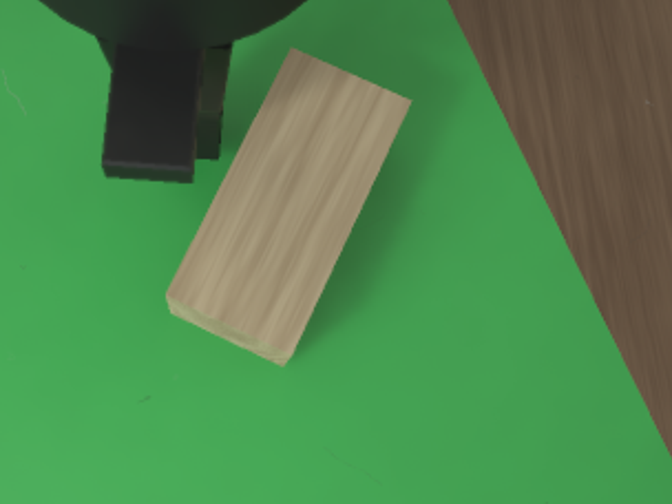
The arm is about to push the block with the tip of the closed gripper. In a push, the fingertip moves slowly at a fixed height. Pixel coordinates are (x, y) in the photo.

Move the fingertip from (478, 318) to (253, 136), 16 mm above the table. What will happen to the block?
It slides, and turns counterclockwise by about 35° (seen from above).
